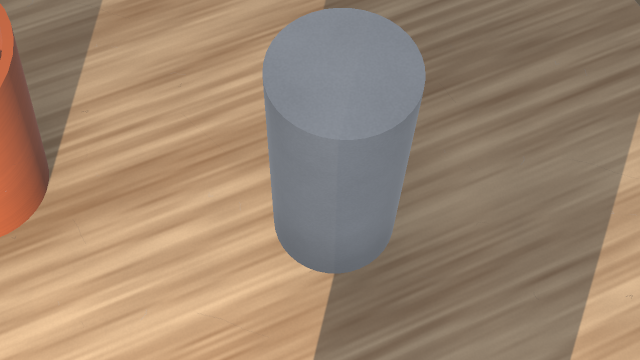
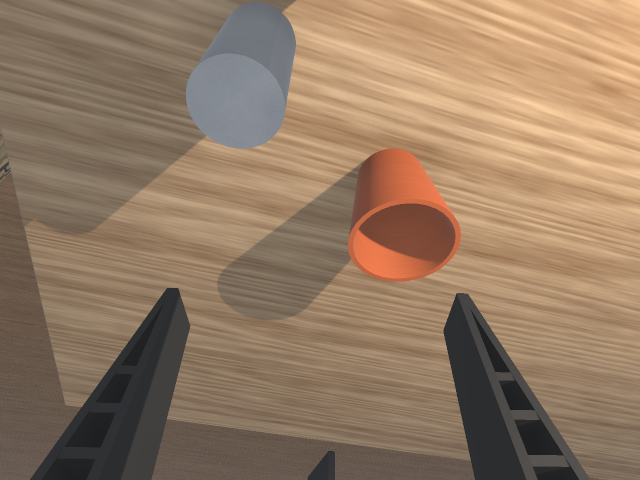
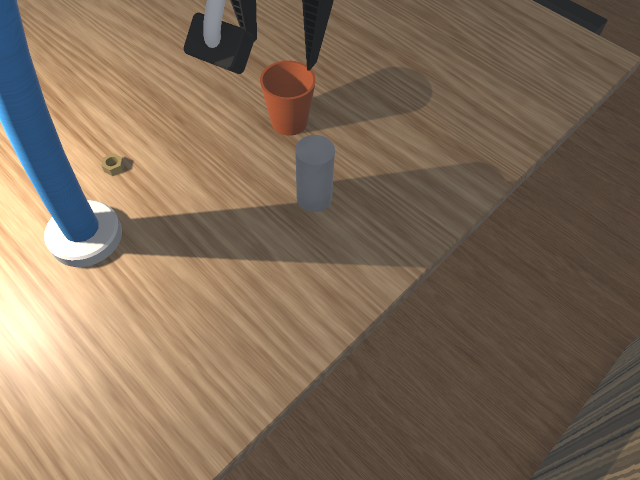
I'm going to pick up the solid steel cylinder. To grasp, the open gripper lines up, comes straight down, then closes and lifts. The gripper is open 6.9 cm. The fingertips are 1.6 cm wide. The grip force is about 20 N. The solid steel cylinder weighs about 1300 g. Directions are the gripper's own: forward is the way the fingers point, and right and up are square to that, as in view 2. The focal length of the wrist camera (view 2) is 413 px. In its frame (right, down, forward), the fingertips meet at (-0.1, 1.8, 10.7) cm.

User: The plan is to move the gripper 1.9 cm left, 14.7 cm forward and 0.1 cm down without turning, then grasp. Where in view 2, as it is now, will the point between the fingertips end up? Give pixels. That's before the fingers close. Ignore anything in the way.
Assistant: (284, 89)

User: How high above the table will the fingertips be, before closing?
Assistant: 7.4 cm

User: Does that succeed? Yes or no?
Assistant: No

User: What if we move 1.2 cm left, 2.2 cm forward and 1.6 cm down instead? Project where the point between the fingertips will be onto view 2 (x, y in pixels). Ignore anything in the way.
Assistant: (279, 286)

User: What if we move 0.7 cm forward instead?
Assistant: (317, 290)
